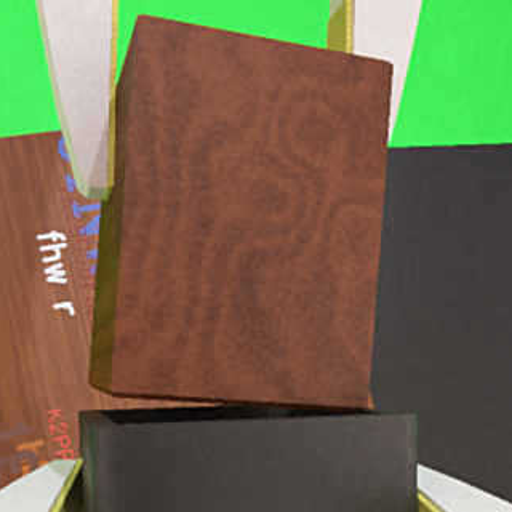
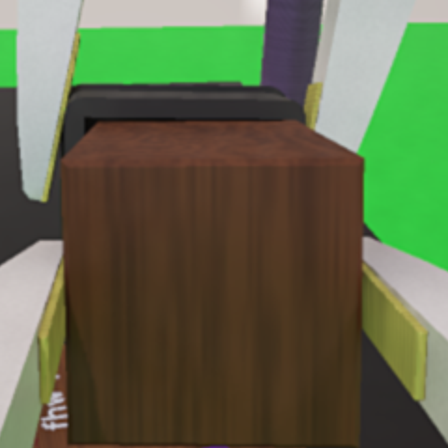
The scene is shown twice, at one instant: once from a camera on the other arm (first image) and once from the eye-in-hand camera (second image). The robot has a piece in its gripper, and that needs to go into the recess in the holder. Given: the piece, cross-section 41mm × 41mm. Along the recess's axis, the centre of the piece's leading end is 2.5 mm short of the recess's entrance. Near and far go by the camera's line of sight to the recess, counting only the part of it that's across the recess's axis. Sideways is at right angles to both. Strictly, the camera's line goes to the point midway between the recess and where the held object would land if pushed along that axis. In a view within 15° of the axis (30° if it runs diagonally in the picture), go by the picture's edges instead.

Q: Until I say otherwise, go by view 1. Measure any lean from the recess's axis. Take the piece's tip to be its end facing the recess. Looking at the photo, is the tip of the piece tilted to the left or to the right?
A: To the left.

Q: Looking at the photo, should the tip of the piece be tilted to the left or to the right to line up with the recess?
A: To the right.

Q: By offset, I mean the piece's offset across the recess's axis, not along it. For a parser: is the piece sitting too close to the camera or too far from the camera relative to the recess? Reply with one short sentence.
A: It is too close to the camera.

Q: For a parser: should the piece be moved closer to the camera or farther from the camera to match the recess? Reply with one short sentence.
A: It should be moved farther from the camera.

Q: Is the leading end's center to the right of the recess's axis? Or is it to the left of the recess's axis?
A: Left

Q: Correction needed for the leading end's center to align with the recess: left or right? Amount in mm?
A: Right, 2.3 mm
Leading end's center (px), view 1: [209, 398]
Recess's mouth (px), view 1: [222, 411]
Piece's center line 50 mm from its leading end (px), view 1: [228, 124]
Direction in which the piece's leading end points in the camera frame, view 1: [-0.07, 1.00, 0.02]
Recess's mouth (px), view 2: [183, 217]
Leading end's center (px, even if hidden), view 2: [196, 218]
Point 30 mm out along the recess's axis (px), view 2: [203, 259]
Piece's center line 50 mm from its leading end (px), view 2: [209, 293]
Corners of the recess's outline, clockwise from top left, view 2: [84, 117], [286, 119], [278, 313], [82, 313]
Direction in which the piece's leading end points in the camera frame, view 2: [0.05, -0.10, 0.99]
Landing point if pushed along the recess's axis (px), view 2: [195, 215]
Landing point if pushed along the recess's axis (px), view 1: [209, 412]

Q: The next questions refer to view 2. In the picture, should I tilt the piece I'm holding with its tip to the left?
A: Yes
